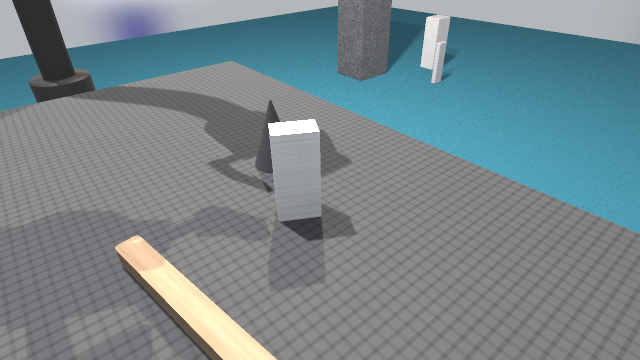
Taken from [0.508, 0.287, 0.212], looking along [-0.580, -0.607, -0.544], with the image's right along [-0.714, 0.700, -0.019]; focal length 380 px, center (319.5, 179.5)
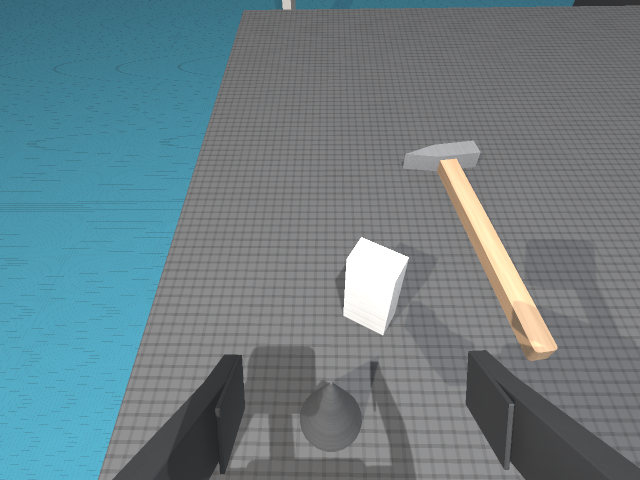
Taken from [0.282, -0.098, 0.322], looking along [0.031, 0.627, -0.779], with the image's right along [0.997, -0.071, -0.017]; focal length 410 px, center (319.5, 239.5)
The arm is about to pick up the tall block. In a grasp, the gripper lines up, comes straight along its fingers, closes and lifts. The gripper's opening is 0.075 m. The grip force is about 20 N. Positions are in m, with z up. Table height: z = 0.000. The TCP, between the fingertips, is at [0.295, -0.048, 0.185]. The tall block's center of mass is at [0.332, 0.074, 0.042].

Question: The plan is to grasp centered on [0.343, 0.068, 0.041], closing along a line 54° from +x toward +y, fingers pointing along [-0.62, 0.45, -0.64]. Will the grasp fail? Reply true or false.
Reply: false
